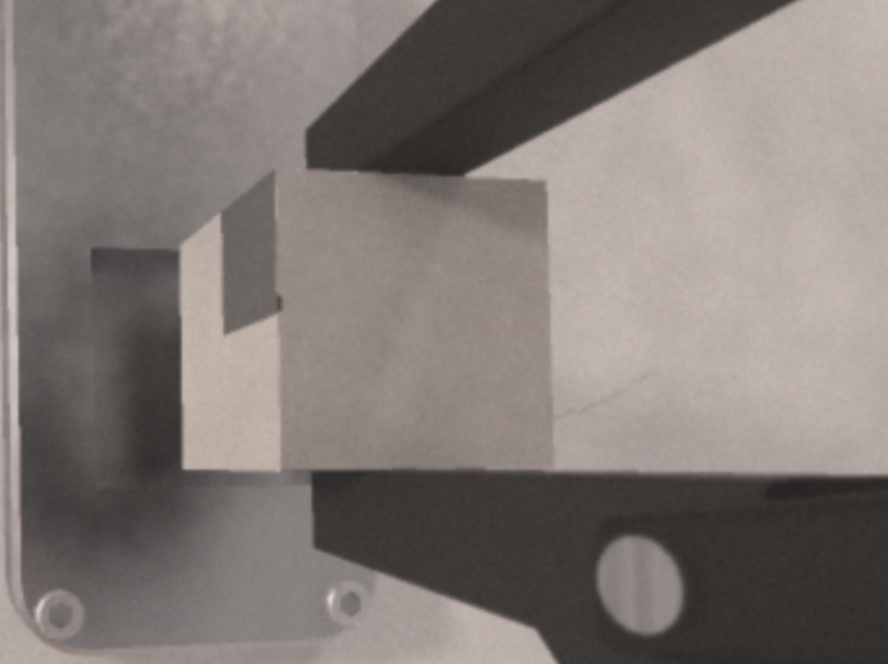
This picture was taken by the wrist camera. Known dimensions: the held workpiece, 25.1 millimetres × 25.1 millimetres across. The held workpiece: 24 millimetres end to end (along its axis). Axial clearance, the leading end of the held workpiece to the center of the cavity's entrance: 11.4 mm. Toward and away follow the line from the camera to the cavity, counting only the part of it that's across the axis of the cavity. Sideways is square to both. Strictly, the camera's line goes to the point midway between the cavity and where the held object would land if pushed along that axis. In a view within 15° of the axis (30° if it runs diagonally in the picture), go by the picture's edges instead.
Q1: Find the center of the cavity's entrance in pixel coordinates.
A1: [209, 367]
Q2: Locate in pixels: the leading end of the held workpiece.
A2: [287, 357]
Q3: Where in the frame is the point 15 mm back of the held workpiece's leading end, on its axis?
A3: [357, 338]
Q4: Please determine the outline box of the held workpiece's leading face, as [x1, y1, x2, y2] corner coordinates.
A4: [180, 245, 390, 468]
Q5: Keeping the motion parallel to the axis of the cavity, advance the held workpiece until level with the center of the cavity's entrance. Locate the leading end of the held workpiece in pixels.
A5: [247, 372]
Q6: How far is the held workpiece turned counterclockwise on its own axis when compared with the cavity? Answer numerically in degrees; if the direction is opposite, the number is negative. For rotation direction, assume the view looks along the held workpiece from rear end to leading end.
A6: 0
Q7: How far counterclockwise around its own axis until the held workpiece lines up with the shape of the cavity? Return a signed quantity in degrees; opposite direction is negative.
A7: 0
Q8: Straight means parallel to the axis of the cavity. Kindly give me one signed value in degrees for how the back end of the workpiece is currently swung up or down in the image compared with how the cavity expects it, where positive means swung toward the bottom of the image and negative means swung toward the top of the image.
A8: +2°
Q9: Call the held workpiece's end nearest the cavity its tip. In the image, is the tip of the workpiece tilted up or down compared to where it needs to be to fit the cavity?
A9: up
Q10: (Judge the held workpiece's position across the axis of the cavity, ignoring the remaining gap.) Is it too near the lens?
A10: No
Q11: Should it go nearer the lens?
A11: Yes
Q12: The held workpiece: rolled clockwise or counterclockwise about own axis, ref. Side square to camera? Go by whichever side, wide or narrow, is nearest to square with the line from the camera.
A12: Clockwise
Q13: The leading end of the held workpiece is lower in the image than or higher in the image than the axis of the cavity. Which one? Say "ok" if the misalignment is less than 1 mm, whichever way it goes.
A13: Lower
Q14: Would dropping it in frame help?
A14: No
